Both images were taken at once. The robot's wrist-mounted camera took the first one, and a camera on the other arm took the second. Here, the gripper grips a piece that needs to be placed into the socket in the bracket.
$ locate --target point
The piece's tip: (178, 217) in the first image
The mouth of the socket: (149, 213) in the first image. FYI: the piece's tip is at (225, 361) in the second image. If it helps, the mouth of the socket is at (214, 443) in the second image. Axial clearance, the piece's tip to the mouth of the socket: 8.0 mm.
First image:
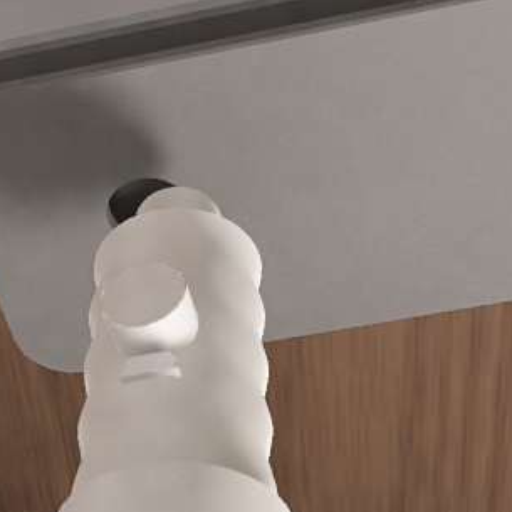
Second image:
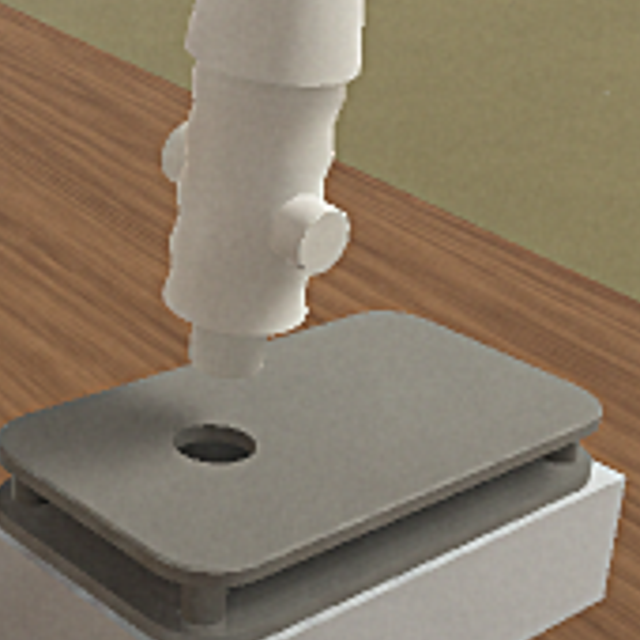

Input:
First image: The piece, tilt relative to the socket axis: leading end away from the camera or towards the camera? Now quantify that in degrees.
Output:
Towards, 5 deg

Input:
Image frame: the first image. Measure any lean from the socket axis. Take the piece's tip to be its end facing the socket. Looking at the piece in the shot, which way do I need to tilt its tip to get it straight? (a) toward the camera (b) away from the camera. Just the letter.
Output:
b

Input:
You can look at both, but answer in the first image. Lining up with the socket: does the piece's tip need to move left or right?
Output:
Left

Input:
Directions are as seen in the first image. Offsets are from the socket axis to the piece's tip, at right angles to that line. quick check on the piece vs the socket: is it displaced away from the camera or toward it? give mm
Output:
toward the camera, 5.6 mm

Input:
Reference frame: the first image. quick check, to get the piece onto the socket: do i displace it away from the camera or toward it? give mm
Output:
away from the camera, 5.6 mm

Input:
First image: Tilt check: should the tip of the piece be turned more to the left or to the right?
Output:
right

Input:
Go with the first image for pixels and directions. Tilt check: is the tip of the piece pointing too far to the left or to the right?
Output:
left
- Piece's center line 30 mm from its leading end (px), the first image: (175, 444)
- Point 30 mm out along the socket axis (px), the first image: (131, 399)
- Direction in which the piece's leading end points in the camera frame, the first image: [-0.02, -0.59, 0.81]
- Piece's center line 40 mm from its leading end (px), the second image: (273, 47)
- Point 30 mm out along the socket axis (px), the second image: (232, 208)
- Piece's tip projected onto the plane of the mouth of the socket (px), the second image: (221, 420)
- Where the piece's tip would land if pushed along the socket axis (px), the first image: (181, 176)

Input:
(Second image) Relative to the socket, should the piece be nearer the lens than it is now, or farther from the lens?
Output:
Nearer

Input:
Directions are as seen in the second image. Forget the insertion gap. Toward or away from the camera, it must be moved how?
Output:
Toward the camera

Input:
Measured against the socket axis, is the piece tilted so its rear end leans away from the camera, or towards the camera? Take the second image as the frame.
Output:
Towards
